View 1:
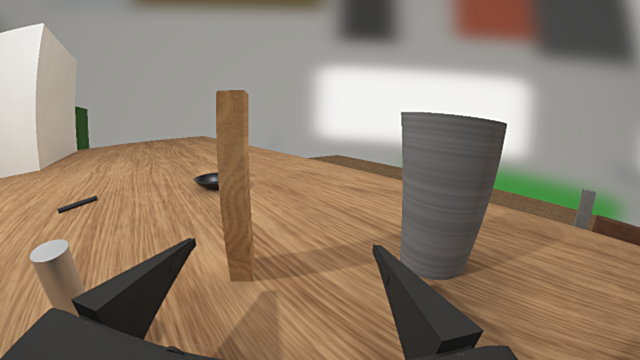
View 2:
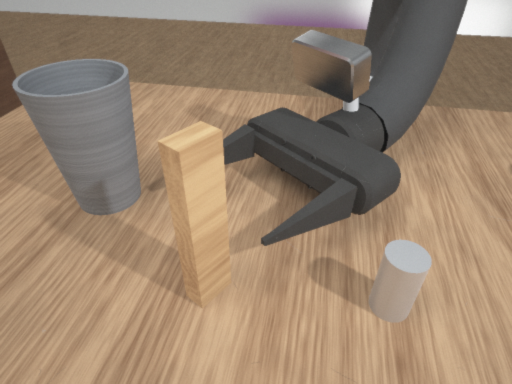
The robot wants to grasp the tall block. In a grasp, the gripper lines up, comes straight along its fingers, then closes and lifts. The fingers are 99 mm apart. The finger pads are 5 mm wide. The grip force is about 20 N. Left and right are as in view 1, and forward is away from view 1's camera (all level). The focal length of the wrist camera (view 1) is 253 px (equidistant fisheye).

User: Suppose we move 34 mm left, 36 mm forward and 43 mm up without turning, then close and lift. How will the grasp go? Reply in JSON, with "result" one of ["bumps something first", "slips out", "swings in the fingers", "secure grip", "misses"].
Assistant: {"result": "secure grip"}

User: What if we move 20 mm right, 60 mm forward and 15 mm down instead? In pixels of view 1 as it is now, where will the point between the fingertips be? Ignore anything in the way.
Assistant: [318, 227]

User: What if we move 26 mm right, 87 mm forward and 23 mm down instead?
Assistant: [324, 223]
